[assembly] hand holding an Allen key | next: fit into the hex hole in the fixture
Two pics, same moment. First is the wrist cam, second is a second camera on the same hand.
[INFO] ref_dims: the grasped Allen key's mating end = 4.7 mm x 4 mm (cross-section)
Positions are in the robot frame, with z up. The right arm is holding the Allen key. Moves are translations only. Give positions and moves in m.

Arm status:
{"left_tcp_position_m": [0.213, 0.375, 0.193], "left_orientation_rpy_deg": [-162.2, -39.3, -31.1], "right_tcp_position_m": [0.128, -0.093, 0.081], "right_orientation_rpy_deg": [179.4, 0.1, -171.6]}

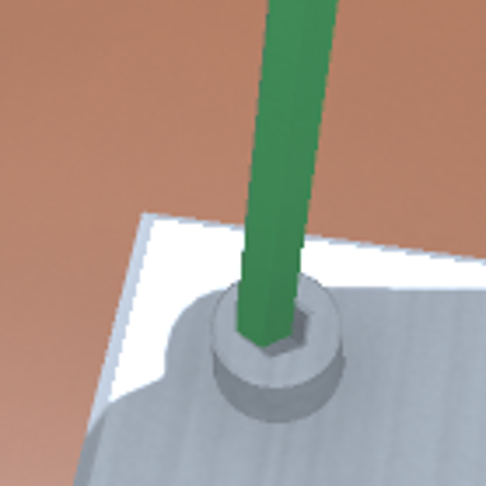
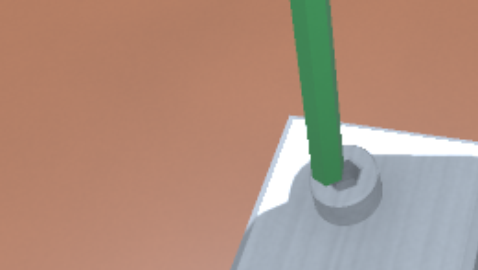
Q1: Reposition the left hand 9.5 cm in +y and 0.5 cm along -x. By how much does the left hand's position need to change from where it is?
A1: [-0.005, 0.095, 0.000]
